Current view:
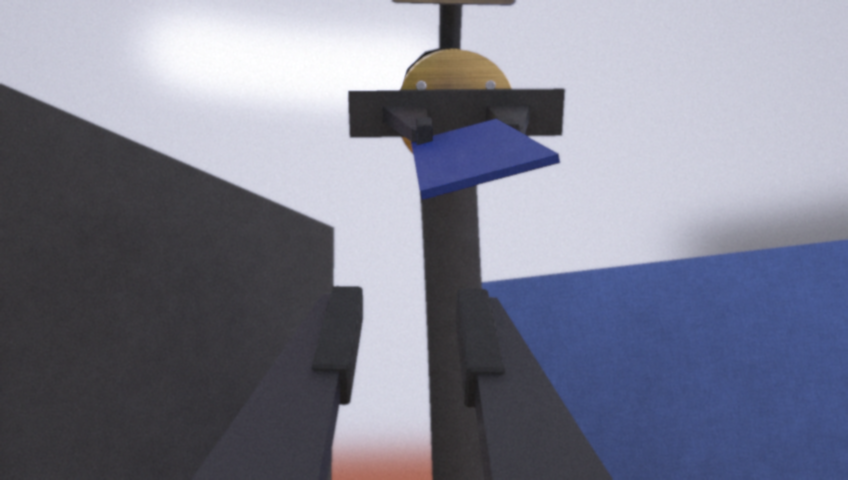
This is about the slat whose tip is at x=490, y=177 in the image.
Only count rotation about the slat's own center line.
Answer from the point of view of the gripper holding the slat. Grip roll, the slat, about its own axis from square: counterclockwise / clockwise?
clockwise
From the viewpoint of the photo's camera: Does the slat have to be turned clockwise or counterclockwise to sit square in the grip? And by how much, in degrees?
14.2 degrees clockwise
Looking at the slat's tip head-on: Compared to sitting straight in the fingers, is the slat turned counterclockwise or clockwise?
counterclockwise
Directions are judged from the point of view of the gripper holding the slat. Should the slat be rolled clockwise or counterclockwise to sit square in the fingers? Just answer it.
counterclockwise
